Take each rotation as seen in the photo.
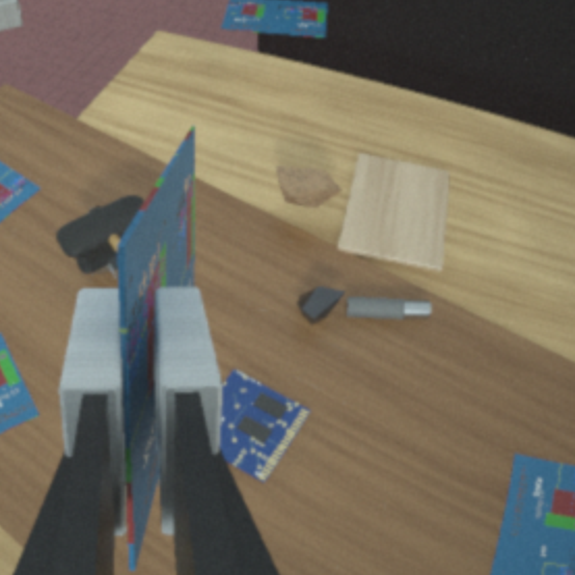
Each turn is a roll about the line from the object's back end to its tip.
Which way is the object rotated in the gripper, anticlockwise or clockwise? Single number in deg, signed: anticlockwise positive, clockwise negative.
0
